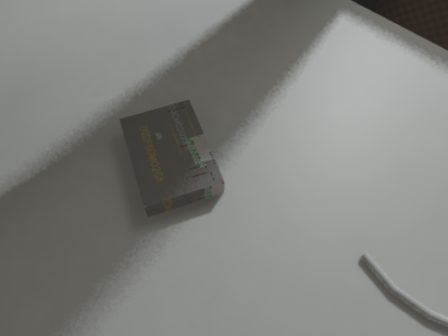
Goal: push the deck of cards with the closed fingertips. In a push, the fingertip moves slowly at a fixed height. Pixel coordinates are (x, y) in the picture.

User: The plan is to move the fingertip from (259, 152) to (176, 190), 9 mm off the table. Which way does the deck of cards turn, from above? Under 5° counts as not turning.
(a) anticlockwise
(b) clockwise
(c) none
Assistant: b

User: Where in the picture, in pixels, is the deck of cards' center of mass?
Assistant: (169, 154)

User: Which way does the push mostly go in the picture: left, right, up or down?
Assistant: left
